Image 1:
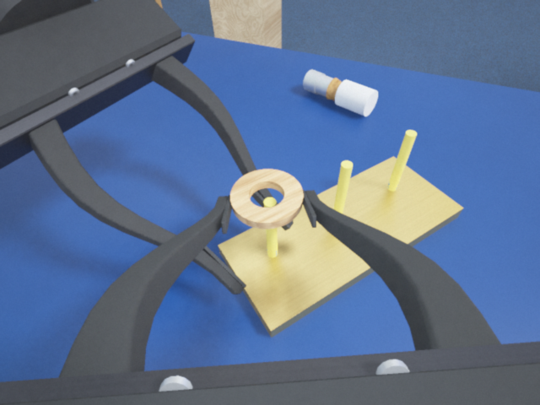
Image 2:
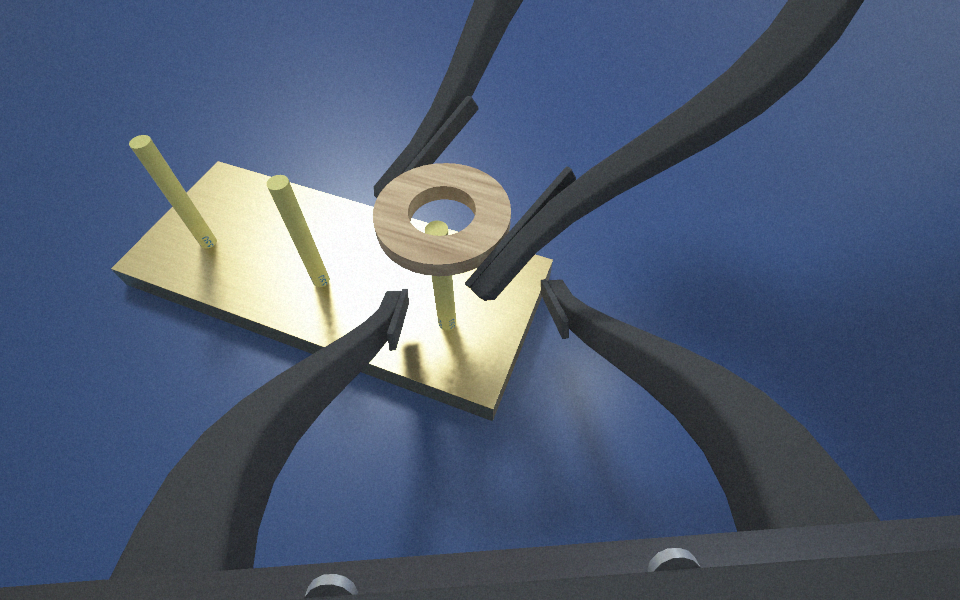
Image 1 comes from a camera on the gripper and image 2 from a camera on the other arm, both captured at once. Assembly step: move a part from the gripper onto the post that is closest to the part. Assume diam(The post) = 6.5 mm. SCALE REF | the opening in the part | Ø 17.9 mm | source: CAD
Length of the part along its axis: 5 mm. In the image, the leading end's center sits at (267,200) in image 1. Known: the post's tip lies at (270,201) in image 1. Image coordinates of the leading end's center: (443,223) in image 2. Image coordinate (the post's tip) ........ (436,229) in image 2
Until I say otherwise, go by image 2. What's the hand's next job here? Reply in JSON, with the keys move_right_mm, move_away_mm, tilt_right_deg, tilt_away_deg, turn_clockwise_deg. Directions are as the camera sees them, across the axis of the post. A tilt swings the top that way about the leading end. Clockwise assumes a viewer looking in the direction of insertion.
{"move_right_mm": -2.0, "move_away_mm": 0.5, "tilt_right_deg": 0, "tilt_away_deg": 0, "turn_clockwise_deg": 0}
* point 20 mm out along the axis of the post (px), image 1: (268,174)
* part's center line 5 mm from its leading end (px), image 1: (266,194)
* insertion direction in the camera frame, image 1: [0.03, 0.66, 0.75]
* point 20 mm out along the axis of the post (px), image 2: (429,173)
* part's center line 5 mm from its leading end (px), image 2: (441,210)
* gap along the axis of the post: 2.7 mm
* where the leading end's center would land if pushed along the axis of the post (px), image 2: (443,229)
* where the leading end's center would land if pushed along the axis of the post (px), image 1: (267,204)
